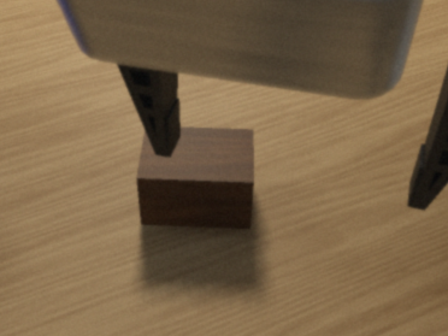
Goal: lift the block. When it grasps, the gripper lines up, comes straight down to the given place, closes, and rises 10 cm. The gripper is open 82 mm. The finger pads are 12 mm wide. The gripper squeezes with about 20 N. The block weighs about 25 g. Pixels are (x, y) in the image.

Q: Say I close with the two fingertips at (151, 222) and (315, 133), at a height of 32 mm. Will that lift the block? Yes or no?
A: No
